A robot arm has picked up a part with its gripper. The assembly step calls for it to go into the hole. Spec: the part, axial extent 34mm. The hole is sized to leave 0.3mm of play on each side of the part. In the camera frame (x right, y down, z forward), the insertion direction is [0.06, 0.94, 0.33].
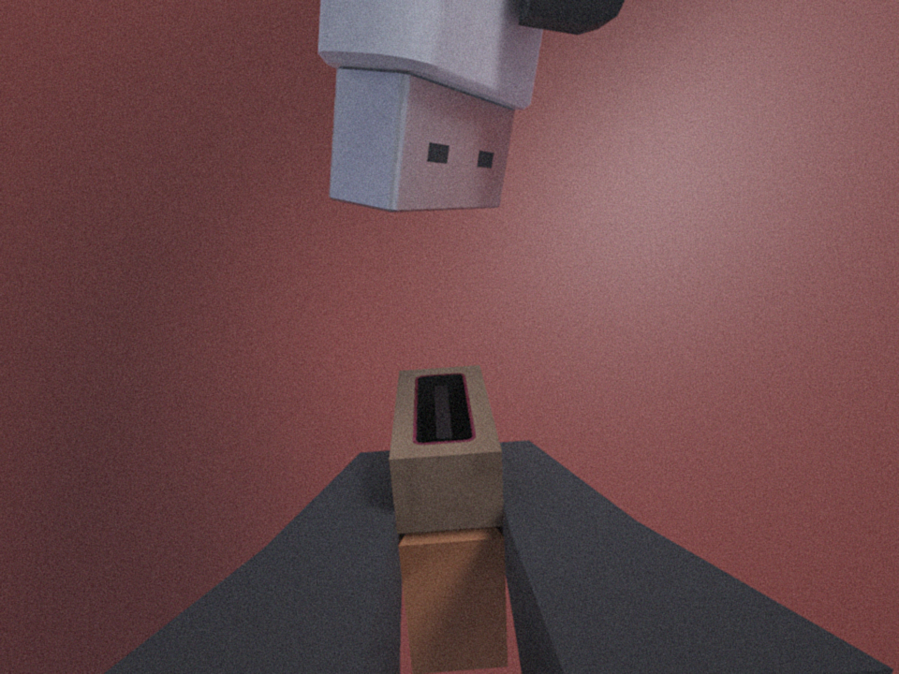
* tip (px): (425, 204)
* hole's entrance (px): (442, 404)
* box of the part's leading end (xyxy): [325, 198, 501, 213]
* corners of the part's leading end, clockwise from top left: (325, 199), (448, 198), (501, 208), (392, 213)
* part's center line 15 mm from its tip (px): (446, 30)
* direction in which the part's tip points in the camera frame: [-0.13, 0.94, 0.32]
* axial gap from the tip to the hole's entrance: 30.8 mm
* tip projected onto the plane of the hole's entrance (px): (444, 476)
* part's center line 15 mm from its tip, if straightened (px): (413, 29)

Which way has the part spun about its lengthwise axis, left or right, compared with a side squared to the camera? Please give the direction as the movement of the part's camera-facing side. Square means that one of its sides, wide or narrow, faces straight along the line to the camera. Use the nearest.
left

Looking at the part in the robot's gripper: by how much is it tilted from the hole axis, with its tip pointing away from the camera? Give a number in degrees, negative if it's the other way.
0

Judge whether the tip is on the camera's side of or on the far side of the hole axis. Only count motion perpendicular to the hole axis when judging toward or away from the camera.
camera's side

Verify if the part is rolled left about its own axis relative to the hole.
yes

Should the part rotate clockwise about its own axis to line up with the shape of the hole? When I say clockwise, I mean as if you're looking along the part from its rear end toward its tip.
no

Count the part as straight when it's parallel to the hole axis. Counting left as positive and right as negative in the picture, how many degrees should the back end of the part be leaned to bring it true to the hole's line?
11°

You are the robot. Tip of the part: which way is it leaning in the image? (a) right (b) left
b
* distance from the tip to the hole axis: 18.5 mm
